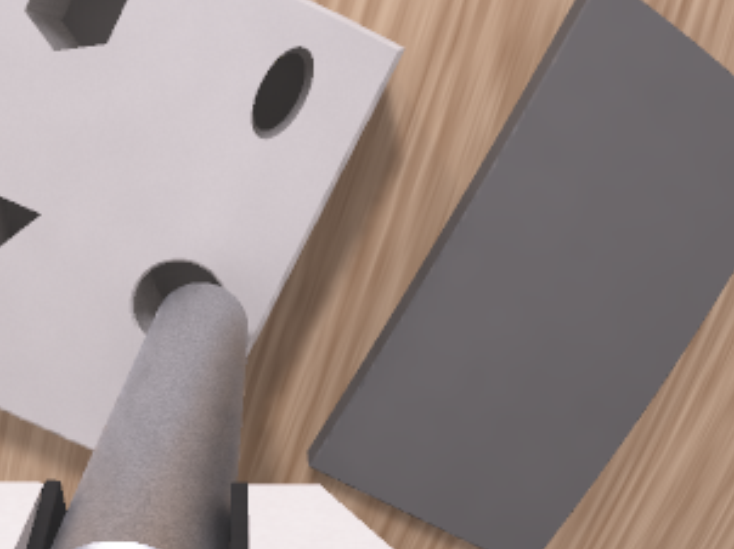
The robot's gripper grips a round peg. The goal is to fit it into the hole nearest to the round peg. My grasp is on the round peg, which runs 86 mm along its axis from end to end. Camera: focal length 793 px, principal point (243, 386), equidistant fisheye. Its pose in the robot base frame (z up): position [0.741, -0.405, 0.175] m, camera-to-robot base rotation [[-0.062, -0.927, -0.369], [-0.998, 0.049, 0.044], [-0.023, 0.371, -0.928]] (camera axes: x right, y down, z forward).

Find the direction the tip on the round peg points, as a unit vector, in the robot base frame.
[0.00, -0.01, -1.00]

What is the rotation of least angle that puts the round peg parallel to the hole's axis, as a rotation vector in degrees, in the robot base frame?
[0, 0, 0]

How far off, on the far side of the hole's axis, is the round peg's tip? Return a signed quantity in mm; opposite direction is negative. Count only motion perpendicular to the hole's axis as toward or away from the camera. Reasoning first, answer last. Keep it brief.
Tip at (201, 326), hole at (179, 307)
Gap along the axis ≈ 6.3 mm
Pushed straight in, it lands at (204, 316)
Its miss has a component of 1.9 px further from the camera
Scale that way ≈ 4.99 px/mm
Offset = 1.9 / 4.99 = 0.4 mm
Final answer: +0.4

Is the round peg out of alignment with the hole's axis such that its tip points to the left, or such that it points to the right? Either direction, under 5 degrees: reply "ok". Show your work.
Tip at (201, 326)
50 mm back along its center line: (170, 446)
If it were straight, that would be at (173, 446)
The difference has a component of 2.7 px to the left
At about 7.96 px/mm, that's 2.7 / 7.96 = 0.3 mm
Its rear end leans asin(0.3 / 50) = 0° that way
Final answer: ok

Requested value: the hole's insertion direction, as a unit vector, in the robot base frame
[0.00, 0.00, -1.00]

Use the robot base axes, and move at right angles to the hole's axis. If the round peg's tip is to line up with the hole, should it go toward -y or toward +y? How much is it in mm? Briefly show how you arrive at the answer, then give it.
Move to the right ≈ -5.1 mm, along [-0.35, -0.94, 0.00]
Move further from the camera ≈ -0.4 mm, along [-0.94, 0.35, 0.00]
y: -5.1 × -0.94 + -0.4 × 0.35 = 4.7 mm
Final answer: 4.7 mm +y

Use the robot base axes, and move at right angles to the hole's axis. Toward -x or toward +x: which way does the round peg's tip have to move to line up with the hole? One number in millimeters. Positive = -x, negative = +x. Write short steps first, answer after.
Move to the right ≈ -5.1 mm, along [-0.35, -0.94, 0.00]
Move further from the camera ≈ -0.4 mm, along [-0.94, 0.35, 0.00]
x: -5.1 × -0.35 + -0.4 × -0.94 = 2.2 mm
Final answer: -2.2

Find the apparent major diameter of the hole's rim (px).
93

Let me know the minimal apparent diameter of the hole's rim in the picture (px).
89

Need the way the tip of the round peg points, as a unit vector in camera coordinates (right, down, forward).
[0.03, -0.37, 0.93]

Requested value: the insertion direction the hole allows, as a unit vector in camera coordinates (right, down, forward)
[0.02, -0.37, 0.93]

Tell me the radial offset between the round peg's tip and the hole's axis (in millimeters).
5.1
